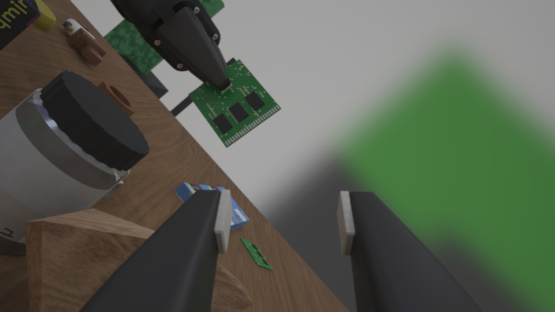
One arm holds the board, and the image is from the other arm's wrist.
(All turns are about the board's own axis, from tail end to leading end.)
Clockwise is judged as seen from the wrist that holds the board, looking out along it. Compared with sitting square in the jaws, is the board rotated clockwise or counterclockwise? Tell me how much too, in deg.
7° counterclockwise
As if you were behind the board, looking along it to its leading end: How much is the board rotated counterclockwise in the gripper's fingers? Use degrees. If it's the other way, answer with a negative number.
7
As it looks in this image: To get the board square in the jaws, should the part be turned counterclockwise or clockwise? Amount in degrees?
7° counterclockwise
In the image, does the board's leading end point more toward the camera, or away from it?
toward
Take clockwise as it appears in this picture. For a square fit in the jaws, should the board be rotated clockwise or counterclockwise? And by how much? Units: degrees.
7° counterclockwise
